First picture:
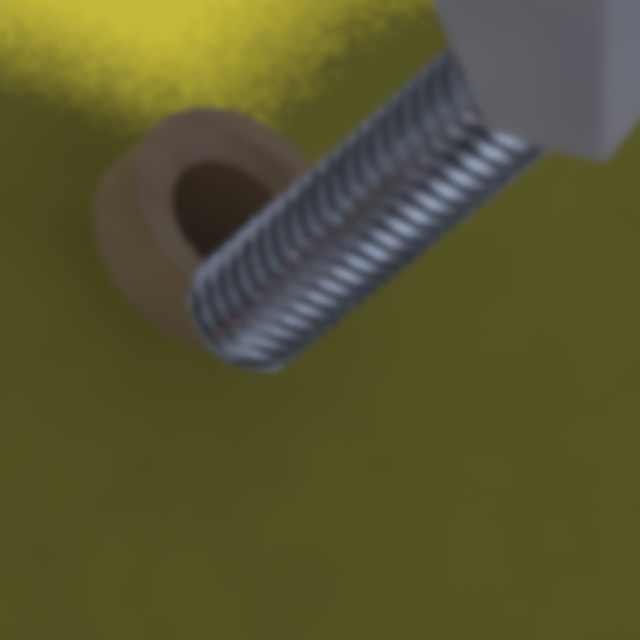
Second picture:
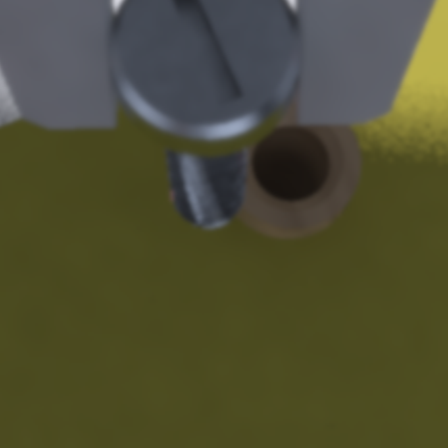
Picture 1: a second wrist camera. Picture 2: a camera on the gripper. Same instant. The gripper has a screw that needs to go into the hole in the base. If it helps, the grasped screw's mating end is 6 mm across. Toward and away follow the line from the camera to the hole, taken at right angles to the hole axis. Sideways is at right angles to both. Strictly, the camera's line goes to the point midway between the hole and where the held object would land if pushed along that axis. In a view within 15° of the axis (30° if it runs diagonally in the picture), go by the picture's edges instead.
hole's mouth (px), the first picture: (241, 209)
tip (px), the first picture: (242, 316)
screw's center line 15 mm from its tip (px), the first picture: (420, 166)
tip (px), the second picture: (208, 192)
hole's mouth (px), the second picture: (292, 160)
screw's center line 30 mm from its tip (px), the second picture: (206, 87)
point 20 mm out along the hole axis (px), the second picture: (323, 94)
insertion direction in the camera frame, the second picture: [-0.12, 0.19, 0.98]
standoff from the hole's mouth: 2.0 mm
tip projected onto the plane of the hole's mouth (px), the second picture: (206, 197)
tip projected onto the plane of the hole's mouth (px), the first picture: (219, 337)
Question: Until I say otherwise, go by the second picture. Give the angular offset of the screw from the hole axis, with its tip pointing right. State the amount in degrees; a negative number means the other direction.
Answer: 4
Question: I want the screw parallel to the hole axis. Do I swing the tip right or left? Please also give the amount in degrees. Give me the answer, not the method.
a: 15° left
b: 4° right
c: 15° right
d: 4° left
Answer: d
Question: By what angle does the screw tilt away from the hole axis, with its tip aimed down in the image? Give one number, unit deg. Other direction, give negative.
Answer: 0
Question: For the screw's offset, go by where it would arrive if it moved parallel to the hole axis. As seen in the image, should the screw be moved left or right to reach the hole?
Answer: Right
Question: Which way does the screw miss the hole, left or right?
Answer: left
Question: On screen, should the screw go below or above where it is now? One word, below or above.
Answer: above
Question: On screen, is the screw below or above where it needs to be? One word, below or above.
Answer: below
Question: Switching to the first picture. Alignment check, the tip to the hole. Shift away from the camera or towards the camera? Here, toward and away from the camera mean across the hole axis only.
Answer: away
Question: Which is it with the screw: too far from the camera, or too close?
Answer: Too close to the camera, 6.6 mm.
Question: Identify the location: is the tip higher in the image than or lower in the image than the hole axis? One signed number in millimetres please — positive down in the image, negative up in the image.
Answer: 3.7
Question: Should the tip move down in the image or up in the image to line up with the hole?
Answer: up
